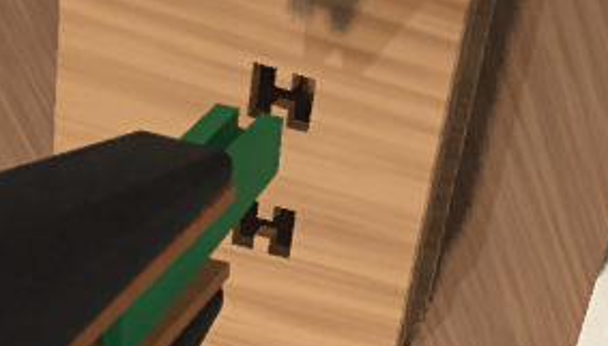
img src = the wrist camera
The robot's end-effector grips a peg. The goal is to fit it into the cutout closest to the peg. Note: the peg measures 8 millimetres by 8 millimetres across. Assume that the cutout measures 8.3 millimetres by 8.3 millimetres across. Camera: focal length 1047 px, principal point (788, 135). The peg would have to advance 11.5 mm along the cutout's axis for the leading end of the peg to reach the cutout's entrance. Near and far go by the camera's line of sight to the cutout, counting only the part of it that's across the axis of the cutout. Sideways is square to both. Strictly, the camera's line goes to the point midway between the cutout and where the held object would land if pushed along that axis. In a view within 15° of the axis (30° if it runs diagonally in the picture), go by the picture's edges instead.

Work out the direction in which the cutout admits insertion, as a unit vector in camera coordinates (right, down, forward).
[0.00, -0.42, 0.91]
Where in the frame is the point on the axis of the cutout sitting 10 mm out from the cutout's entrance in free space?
(246, 128)
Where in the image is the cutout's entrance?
(281, 97)
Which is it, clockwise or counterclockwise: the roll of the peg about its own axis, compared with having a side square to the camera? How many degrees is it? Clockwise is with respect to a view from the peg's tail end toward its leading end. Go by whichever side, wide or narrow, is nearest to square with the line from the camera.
30 degrees counterclockwise
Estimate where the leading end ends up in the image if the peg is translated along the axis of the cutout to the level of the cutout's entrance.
(289, 100)
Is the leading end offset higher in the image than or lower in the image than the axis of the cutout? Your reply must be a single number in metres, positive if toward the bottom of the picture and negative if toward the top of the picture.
0.001
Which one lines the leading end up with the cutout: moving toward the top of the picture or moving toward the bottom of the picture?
up
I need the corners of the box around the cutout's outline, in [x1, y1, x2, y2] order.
[247, 64, 315, 130]
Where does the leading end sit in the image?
(249, 136)
